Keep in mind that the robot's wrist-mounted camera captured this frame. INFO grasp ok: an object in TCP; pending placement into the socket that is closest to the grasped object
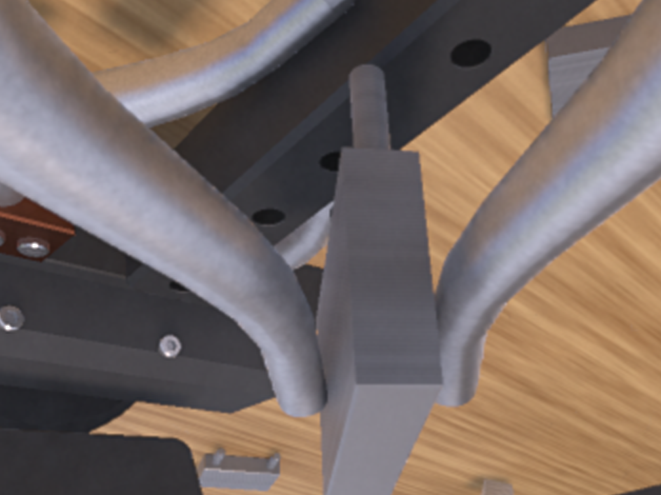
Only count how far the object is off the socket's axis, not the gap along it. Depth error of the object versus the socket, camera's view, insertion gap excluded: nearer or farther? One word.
farther
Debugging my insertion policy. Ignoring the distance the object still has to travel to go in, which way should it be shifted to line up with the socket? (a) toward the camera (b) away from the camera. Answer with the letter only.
a
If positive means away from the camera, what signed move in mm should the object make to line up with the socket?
-2.5 mm
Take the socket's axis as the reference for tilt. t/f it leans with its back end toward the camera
true
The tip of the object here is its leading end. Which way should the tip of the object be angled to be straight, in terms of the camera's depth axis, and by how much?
Toward the camera, 6°
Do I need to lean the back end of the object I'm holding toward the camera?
No.
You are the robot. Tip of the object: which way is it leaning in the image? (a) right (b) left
a
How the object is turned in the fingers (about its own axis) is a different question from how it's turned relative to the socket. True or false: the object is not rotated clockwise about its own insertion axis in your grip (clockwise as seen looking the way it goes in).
False
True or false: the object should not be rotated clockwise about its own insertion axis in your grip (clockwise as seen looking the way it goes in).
True
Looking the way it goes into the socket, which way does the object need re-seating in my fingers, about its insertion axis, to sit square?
Counterclockwise
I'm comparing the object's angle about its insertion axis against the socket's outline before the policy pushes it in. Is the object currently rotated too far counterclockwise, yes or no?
Yes.
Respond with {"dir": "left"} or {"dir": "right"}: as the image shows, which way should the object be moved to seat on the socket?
{"dir": "right"}
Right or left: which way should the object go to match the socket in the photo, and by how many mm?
Right, 6.7 mm
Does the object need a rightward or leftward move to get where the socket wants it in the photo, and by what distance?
Rightward, 6.7 mm
